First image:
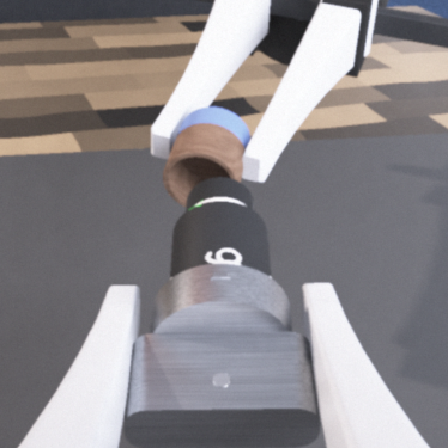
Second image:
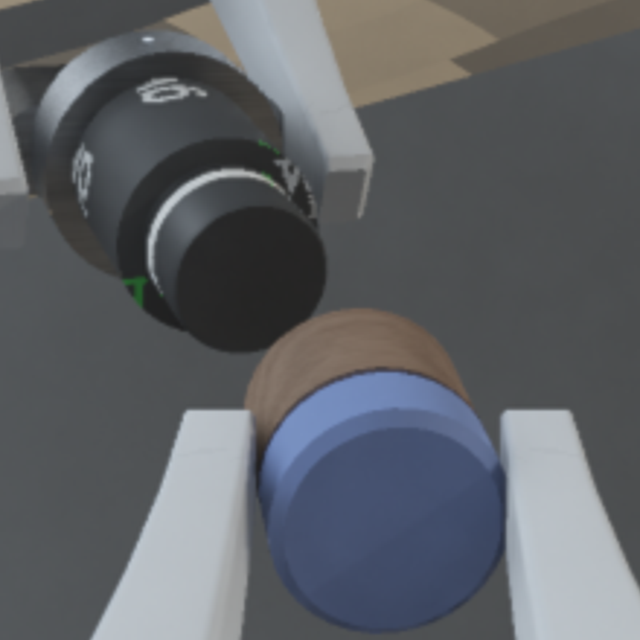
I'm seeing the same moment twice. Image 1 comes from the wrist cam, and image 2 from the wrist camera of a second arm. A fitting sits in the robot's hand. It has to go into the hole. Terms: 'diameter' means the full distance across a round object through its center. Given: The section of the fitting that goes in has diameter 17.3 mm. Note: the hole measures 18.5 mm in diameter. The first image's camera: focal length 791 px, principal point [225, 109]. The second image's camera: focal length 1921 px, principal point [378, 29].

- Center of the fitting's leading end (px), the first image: [220, 202]
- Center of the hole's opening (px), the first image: [200, 183]
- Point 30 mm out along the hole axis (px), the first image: [176, 257]
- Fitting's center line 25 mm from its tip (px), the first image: [220, 272]
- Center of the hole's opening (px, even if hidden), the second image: [352, 409]
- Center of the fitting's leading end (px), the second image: [252, 280]
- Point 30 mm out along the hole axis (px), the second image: [313, 295]
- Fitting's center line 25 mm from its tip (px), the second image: [192, 202]
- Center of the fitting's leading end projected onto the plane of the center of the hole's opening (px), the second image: [268, 340]
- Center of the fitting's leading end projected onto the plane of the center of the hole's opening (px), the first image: [230, 164]
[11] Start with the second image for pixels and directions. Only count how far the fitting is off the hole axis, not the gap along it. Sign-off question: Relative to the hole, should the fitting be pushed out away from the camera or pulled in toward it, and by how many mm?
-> Out away from the camera, 10 mm
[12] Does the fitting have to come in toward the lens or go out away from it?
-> out
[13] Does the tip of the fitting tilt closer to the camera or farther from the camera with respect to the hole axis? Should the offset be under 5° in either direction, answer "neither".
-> neither
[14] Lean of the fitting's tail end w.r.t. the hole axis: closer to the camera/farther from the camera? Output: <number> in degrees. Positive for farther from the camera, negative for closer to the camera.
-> -3.6
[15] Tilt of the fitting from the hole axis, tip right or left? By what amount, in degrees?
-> 9.9° right
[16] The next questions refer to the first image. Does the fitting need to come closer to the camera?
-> No.
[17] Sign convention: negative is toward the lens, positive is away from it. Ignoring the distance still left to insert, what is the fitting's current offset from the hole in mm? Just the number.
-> -9
